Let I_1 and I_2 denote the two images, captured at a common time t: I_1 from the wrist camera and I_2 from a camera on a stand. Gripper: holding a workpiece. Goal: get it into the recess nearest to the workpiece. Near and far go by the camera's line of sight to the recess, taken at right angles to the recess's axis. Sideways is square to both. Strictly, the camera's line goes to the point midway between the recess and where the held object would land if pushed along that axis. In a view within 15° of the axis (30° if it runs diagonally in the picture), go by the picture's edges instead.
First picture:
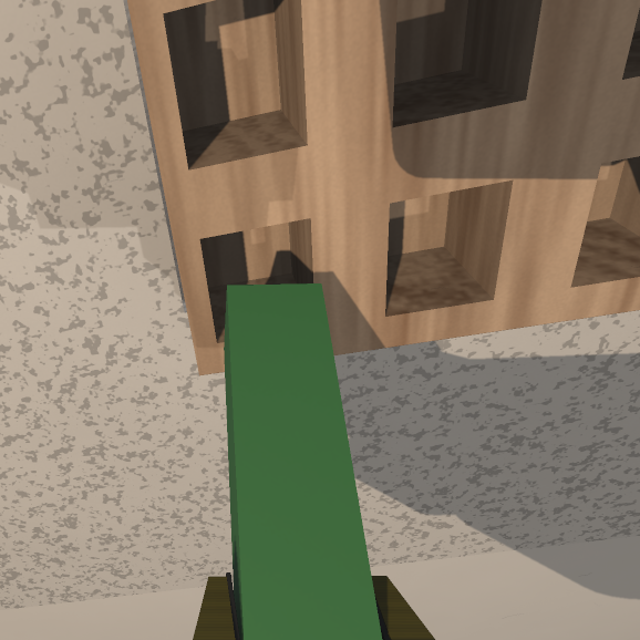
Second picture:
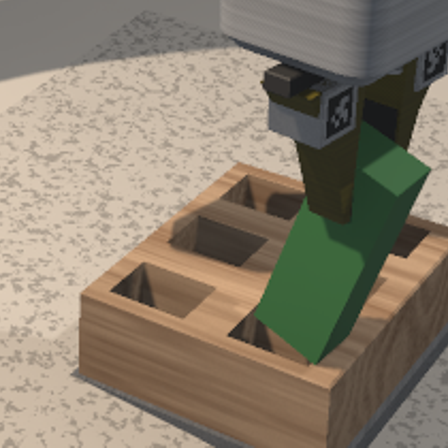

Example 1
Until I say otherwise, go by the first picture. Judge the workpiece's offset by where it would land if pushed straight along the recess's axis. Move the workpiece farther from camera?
No
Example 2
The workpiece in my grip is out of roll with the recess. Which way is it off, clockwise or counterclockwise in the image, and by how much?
Clockwise, by 7°.
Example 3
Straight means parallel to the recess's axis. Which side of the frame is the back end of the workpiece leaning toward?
Left
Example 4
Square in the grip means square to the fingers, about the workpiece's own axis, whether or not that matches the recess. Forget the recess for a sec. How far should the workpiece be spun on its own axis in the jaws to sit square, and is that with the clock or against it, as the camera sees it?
3 degrees with the clock
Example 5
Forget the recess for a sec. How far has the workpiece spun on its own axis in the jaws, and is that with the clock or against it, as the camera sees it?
3 degrees against the clock
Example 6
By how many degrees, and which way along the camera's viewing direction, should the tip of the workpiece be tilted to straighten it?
18° away from the camera
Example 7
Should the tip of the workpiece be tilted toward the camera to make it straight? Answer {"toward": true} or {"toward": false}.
{"toward": false}
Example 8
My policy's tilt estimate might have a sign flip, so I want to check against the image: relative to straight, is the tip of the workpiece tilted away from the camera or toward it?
The tip is tilted toward the camera.
